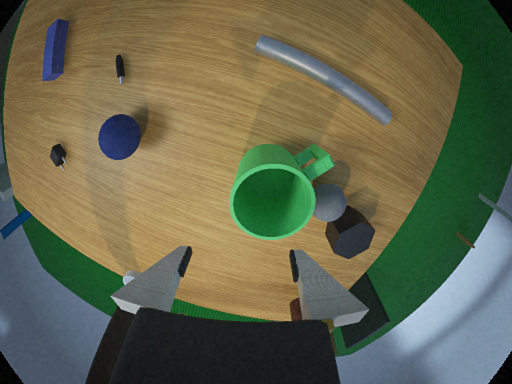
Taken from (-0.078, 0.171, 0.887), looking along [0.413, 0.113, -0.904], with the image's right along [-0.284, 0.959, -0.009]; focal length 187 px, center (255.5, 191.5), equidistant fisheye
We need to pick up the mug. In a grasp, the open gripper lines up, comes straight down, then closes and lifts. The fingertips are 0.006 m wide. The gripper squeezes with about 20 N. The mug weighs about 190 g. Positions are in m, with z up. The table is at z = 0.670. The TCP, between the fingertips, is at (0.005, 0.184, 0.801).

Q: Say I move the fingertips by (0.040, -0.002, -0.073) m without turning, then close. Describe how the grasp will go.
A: The fingers miss it, and close on air.
